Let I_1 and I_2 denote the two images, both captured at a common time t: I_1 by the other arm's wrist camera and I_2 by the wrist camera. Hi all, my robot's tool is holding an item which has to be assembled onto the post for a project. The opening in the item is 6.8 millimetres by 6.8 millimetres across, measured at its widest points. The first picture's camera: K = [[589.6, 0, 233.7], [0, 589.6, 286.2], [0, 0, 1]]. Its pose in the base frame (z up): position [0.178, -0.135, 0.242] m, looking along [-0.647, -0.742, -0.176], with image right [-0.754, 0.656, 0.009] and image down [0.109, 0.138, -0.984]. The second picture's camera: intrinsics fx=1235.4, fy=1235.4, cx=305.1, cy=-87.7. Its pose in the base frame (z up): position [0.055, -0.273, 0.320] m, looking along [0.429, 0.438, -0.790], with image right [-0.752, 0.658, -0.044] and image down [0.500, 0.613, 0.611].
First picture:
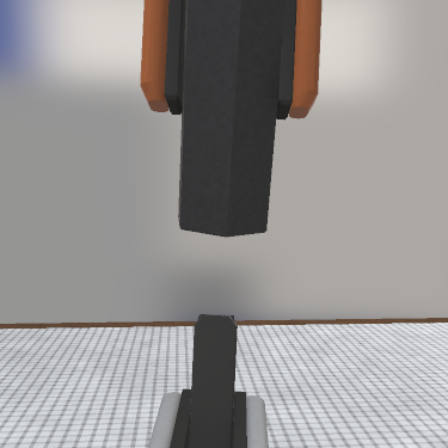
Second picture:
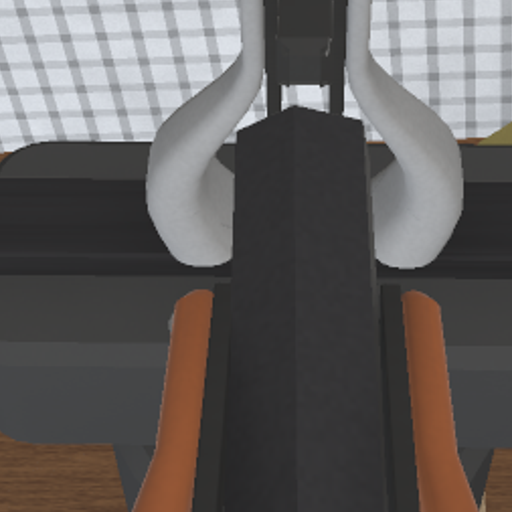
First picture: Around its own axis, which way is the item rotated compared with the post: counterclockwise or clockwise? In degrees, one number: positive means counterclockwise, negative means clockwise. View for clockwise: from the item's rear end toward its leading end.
8

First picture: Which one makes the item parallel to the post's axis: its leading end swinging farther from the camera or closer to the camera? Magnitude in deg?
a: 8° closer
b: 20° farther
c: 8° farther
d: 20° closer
d

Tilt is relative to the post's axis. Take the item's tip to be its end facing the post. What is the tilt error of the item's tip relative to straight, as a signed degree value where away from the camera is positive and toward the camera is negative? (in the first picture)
+20°

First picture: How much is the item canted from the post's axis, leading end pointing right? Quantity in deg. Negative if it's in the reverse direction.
-1

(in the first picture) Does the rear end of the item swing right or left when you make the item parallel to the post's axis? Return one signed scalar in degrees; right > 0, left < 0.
-1

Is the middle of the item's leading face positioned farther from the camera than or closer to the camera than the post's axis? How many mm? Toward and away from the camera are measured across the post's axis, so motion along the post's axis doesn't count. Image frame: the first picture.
0.0 mm
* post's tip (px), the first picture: x=216, y=315
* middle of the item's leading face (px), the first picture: x=221, y=225
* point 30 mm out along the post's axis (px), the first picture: x=226, y=118
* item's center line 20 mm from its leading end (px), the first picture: x=229, y=86
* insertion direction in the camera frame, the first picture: [-0.05, 1.00, -0.02]
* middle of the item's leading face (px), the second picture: x=303, y=143
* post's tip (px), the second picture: x=304, y=68
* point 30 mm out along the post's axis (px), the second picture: x=302, y=256
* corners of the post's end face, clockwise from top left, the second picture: x=281, y=48, x=328, y=49, x=327, y=88, x=281, y=87
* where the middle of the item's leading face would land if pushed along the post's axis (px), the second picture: x=304, y=68
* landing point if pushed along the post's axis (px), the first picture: x=216, y=315
